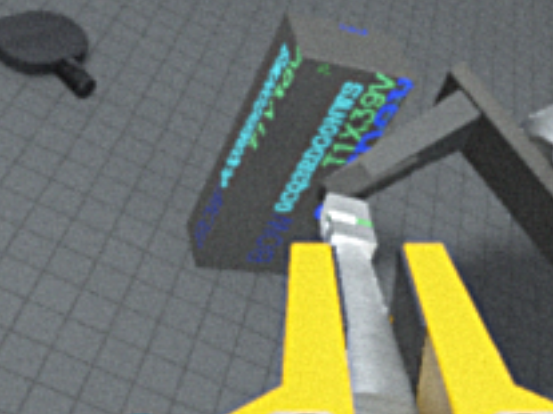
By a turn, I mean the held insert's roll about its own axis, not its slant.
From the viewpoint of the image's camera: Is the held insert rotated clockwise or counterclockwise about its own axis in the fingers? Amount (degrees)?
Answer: Clockwise, 15 deg
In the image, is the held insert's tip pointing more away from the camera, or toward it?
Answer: Away
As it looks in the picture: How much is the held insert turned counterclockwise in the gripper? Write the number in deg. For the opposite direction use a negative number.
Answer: -15
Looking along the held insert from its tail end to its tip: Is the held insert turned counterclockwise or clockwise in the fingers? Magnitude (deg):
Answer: Clockwise, 15 deg
